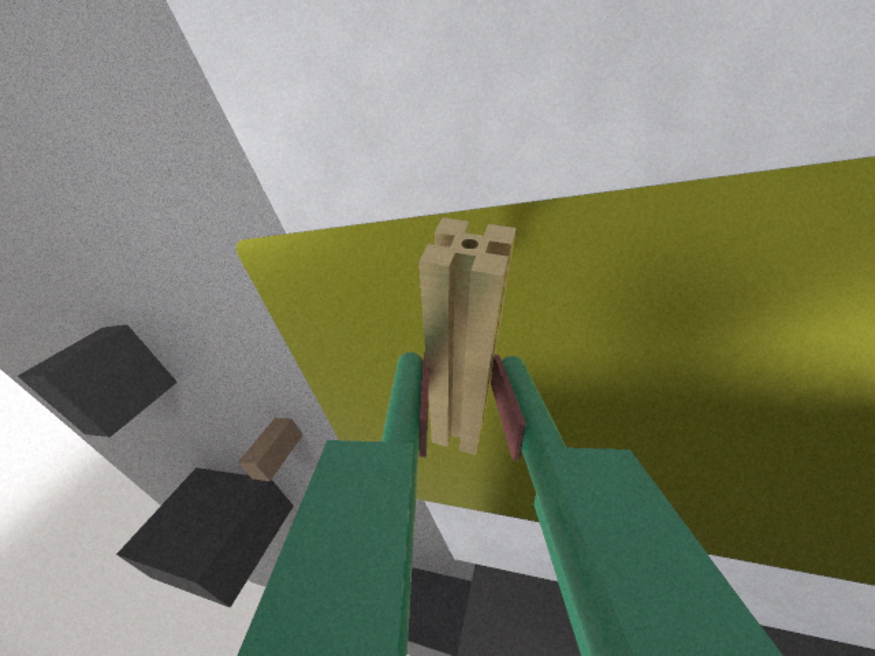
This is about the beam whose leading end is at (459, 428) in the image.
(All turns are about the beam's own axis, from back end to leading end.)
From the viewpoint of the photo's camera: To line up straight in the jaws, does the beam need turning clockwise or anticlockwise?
Anticlockwise
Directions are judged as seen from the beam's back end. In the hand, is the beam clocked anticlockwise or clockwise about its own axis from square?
Clockwise
